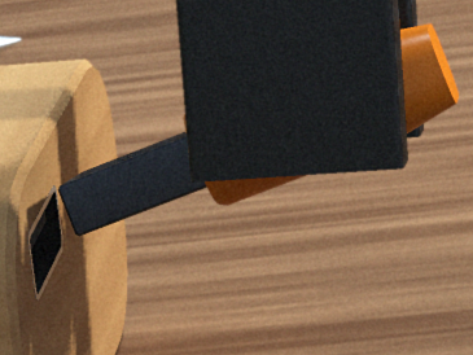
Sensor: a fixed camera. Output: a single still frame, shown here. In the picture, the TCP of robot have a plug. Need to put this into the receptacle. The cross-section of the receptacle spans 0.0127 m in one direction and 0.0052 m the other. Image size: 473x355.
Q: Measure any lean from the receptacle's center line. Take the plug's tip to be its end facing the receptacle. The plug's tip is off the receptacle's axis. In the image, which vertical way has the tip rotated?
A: Down
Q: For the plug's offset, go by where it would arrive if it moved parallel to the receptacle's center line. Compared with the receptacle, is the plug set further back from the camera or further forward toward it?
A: Further forward
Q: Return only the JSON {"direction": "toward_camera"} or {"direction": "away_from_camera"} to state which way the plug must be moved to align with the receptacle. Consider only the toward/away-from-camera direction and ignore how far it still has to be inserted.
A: {"direction": "away_from_camera"}
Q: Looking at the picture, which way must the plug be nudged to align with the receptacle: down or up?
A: Down
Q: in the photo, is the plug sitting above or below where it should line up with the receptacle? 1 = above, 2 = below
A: 1
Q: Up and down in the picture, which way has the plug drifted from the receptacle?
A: Up
